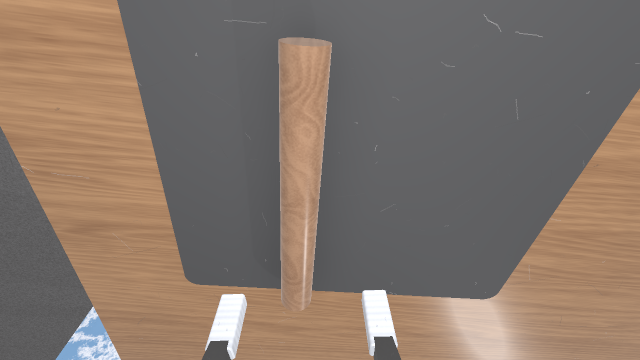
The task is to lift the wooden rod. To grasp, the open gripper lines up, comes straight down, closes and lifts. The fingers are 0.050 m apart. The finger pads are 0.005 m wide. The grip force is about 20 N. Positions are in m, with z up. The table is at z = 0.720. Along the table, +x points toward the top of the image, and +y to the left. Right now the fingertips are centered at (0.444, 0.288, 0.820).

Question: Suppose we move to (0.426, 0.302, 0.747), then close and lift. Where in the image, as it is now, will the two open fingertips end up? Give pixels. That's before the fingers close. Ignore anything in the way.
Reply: (251, 219) and (325, 216)

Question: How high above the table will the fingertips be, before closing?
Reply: 0.027 m

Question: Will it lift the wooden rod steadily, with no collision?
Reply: No.

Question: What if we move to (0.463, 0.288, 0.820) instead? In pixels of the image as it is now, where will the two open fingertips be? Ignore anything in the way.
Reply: (239, 270) and (365, 266)

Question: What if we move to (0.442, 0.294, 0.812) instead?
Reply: (237, 286) and (346, 283)
